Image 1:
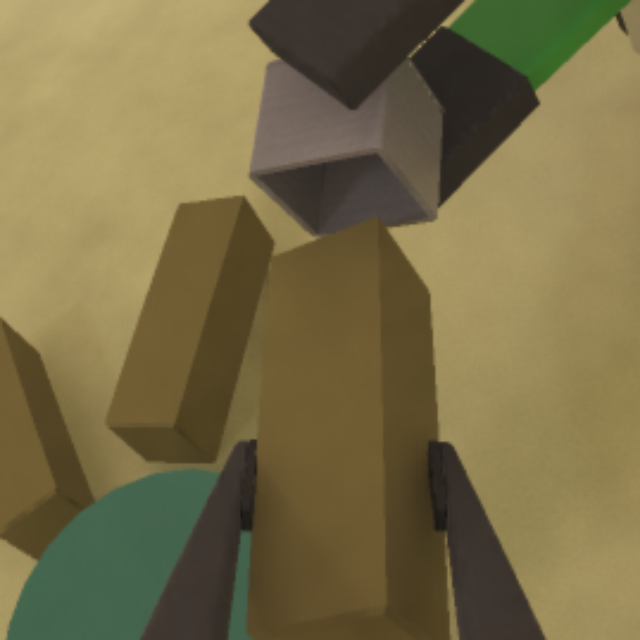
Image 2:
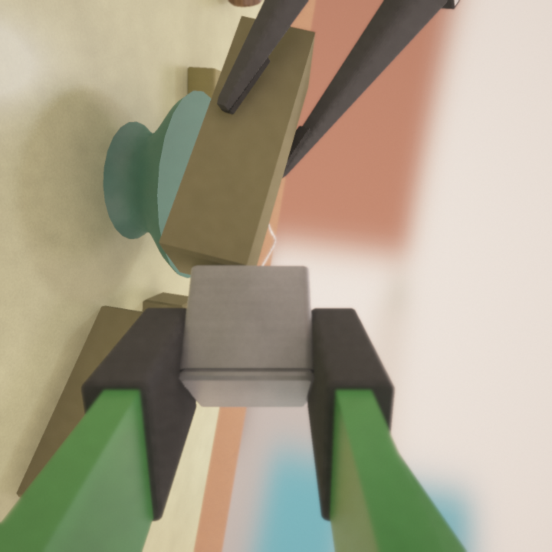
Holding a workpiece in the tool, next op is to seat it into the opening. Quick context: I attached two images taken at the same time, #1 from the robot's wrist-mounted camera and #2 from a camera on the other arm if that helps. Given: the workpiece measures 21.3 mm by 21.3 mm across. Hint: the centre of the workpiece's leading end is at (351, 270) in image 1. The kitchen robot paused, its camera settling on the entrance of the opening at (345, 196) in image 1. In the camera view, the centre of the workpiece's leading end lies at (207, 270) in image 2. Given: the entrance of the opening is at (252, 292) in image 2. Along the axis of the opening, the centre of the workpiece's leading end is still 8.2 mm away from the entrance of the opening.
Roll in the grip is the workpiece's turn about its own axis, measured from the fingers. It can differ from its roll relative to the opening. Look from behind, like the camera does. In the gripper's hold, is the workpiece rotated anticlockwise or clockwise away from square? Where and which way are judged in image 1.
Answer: It's rotated anticlockwise by 28 degrees.

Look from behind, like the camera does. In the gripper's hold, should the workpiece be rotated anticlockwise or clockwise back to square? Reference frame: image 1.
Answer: It should be rotated clockwise by 28 degrees.

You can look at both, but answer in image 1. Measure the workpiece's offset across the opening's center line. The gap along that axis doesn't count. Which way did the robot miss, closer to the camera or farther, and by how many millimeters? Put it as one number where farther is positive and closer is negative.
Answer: +12.3 mm

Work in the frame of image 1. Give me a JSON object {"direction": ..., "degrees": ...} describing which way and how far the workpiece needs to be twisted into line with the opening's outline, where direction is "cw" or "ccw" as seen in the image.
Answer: {"direction": "cw", "degrees": 3}

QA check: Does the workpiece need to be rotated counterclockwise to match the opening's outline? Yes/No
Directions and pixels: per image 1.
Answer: No

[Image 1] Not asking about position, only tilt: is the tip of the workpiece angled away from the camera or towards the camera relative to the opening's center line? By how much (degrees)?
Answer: 19 degrees away

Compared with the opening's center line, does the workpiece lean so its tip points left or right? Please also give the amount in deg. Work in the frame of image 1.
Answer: 4 degrees left

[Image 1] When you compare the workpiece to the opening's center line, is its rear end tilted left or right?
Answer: Right

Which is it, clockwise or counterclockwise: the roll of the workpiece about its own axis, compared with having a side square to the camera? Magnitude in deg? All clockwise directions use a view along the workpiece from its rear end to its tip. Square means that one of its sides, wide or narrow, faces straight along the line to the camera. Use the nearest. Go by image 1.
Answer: 28 degrees counterclockwise
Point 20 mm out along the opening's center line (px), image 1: (334, 302)
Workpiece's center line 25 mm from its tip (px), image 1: (351, 380)
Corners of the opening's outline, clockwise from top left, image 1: (255, 176), (377, 152), (429, 217), (318, 234)
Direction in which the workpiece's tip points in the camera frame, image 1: [-0.01, -0.84, 0.55]
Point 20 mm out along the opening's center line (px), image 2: (255, 224)
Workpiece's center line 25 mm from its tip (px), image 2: (235, 186)
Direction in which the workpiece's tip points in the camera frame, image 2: [-0.25, 0.93, -0.27]
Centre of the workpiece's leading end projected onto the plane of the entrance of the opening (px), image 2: (205, 299)
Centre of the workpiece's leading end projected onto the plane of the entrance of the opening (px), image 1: (355, 230)

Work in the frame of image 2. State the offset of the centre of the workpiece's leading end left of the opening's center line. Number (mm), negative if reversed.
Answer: 11.4

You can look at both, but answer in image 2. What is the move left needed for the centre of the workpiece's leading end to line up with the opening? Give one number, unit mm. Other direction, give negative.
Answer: -11.4
